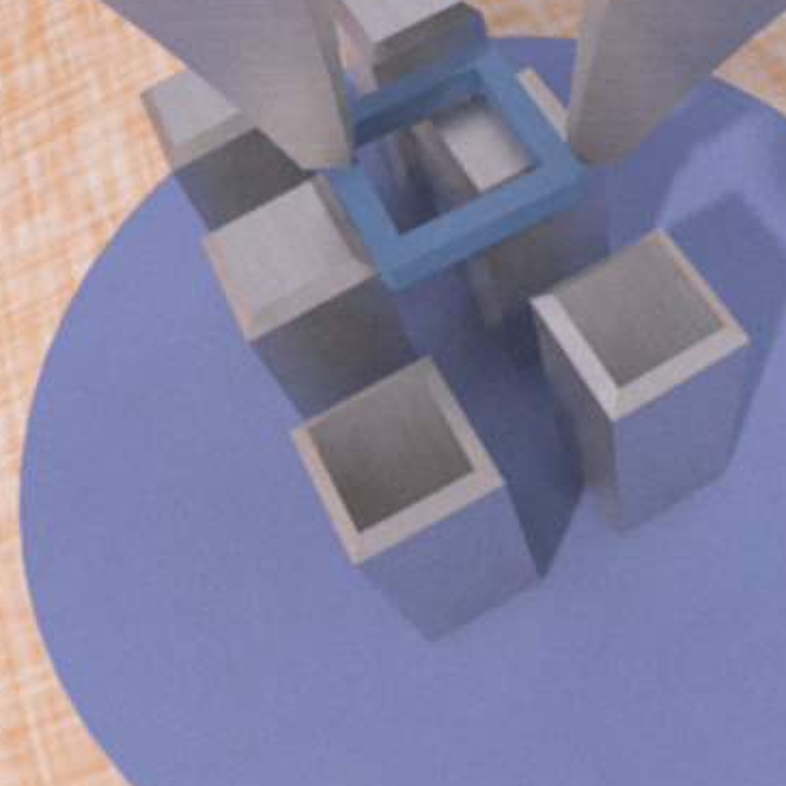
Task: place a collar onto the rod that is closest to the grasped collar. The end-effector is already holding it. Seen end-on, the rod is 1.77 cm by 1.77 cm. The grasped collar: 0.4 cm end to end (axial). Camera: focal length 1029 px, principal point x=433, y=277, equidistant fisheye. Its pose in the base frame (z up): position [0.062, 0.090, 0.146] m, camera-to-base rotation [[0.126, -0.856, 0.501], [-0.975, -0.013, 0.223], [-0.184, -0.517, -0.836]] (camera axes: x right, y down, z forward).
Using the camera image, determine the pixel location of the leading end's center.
x=445, y=169
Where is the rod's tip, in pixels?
x=502, y=129
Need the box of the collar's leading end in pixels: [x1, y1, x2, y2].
[314, 61, 590, 295]
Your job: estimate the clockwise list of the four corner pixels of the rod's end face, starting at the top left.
x=429, y=119, x=522, y=72, x=578, y=139, x=480, y=191
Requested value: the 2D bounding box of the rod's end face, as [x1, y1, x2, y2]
[429, 72, 578, 191]
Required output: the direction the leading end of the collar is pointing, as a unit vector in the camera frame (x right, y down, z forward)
[0.18, 0.52, 0.84]
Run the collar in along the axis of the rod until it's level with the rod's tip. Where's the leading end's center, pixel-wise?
x=446, y=170
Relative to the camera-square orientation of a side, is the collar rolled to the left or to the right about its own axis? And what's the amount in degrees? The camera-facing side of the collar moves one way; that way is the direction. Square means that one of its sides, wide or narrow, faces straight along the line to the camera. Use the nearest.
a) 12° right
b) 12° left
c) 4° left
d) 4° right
a
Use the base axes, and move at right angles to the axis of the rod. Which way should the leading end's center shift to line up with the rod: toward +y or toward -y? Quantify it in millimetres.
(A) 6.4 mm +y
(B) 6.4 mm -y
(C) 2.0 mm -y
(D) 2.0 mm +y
B
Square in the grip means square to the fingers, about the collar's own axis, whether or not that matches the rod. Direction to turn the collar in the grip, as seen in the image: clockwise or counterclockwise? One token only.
clockwise
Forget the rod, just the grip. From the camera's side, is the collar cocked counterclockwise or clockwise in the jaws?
counterclockwise
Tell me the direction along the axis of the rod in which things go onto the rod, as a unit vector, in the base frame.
[0.00, 0.00, -1.00]
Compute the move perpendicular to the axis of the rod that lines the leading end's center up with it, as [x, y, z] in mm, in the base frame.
[6.3, -6.4, 0.0]
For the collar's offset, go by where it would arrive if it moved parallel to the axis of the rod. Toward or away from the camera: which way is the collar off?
Toward the camera
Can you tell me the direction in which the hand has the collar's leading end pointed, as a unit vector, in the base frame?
[0.00, 0.00, -1.00]
